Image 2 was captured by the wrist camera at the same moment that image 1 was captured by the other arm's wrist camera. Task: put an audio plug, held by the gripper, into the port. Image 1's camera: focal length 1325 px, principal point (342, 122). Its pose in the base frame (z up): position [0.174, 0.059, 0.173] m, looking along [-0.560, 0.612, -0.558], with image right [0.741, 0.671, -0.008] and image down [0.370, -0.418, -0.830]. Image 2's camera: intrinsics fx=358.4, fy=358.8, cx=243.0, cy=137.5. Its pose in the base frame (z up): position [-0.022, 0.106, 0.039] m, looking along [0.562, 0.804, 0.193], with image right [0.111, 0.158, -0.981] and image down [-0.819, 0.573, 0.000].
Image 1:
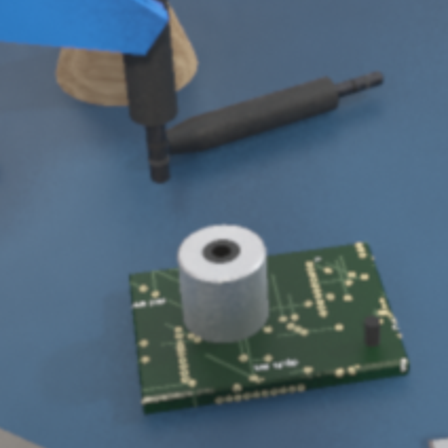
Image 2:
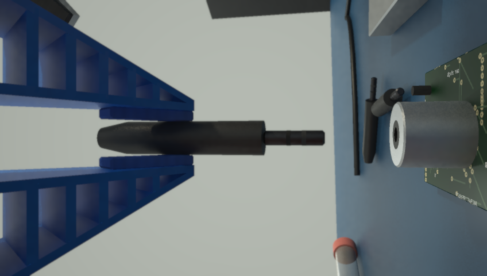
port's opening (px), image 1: (221, 251)
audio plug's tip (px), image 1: (160, 179)
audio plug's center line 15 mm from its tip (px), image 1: (153, 107)
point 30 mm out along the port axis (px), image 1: (211, 113)
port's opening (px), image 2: (395, 134)
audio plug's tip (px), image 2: (325, 138)
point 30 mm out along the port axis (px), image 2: (273, 134)
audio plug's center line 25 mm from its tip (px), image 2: (218, 138)
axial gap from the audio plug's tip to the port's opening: 17.2 mm
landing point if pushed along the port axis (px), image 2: (405, 138)
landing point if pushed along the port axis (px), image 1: (168, 256)
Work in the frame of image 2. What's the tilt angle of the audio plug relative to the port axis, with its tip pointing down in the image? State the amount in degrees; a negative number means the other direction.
0
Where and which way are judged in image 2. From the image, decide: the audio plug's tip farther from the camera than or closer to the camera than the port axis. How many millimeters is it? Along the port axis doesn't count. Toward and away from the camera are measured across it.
9.5 mm closer
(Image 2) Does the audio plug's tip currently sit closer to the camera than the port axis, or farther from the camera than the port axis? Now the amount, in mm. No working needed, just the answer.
9.5 mm closer
